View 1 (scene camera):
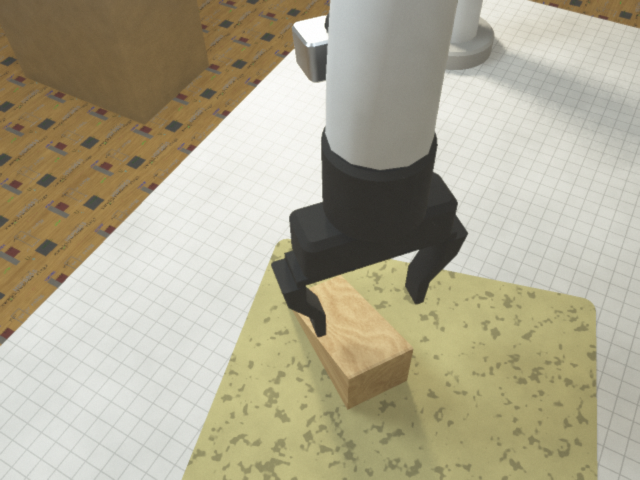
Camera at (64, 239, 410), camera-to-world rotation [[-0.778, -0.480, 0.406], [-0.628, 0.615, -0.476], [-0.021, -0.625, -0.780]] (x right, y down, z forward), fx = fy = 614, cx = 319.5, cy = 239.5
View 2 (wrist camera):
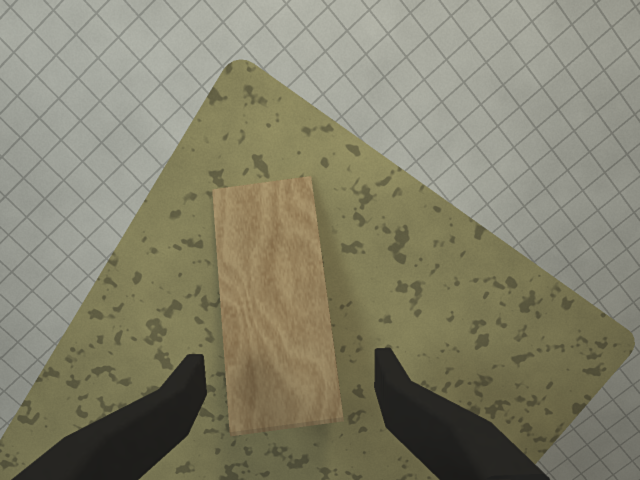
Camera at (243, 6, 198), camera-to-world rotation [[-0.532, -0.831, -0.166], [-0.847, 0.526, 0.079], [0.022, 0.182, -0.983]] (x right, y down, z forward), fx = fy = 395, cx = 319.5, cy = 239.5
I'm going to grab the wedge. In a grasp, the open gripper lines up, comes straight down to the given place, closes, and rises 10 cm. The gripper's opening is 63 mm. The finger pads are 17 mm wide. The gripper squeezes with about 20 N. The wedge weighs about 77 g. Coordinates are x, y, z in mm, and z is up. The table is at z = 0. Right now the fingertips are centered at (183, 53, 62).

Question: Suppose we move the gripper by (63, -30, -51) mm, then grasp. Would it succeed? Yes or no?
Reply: No

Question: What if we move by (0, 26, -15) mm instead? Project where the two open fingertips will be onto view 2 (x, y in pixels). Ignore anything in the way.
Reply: (162, 388) and (314, 383)

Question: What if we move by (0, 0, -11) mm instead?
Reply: (212, 361) and (369, 356)

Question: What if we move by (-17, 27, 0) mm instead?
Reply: (173, 446) and (336, 440)

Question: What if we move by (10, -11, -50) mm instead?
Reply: (238, 296) and (366, 292)
